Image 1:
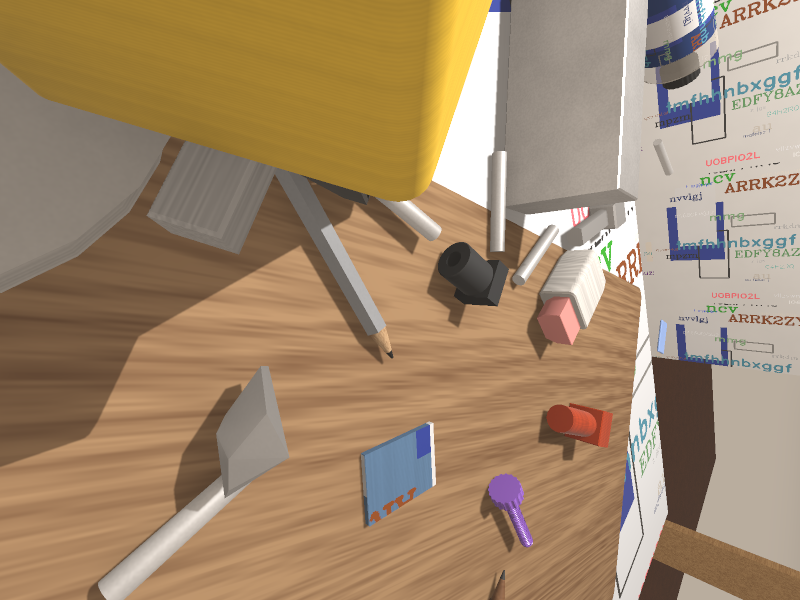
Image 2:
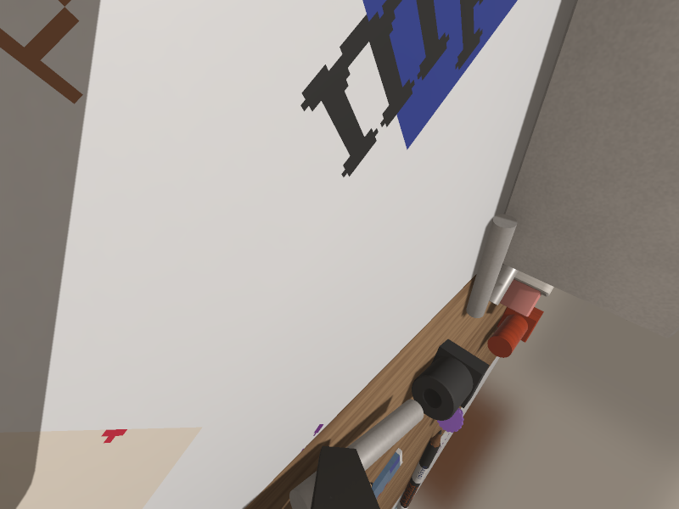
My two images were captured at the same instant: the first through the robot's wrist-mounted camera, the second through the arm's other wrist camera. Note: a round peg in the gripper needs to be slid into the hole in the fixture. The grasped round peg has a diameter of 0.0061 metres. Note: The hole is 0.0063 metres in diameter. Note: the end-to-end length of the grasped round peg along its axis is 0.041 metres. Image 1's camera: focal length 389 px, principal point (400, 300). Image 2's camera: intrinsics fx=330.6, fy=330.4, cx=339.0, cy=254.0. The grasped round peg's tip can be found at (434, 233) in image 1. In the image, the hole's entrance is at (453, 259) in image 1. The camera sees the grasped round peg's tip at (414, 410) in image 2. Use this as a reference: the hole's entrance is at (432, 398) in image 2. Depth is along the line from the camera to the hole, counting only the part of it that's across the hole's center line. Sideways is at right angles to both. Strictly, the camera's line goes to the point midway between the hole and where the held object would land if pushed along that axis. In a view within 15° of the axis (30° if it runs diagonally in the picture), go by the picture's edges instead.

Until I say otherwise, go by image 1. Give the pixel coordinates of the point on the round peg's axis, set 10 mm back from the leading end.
(414, 217)

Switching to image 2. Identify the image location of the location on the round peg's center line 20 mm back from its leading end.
(368, 448)

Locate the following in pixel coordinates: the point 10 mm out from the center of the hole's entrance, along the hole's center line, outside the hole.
(416, 415)

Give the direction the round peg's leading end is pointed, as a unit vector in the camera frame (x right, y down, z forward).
[0.70, -0.12, 0.70]

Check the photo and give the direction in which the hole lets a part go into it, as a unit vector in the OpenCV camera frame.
[0.65, -0.17, 0.74]

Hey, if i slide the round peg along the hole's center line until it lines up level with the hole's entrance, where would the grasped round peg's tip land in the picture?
(433, 389)

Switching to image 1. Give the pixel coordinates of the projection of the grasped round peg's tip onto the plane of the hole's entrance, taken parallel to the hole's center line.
(454, 251)

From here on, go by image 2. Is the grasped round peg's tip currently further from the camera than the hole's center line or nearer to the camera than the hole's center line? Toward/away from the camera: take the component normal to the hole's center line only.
Nearer

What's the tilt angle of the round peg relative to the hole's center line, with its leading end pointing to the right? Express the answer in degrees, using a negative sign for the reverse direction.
4

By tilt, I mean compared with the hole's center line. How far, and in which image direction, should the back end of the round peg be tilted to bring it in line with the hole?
4° to the right
